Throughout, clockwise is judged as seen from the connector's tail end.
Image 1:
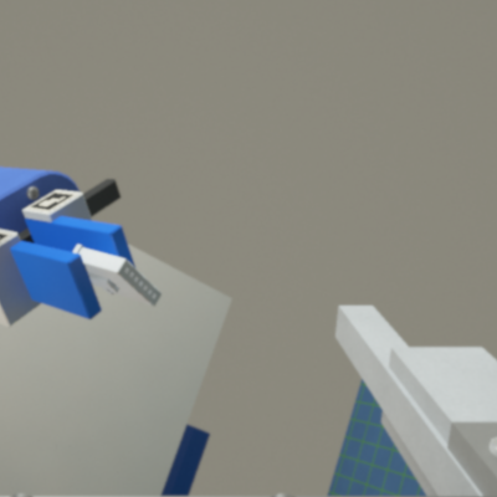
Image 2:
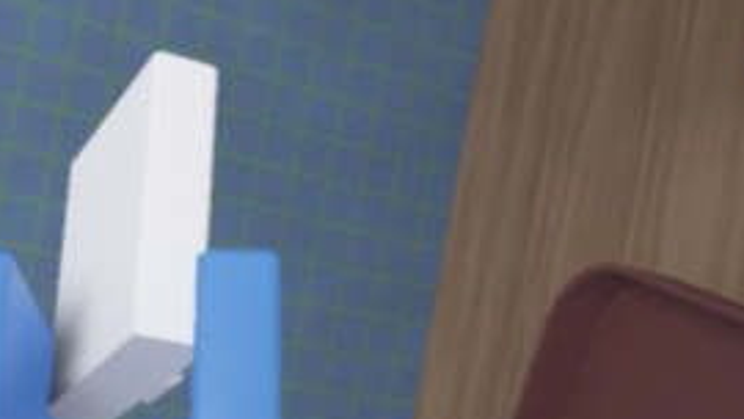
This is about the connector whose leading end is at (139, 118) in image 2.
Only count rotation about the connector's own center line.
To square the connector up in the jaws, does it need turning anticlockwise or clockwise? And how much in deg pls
26 degrees anticlockwise

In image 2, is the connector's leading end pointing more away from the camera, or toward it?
Away
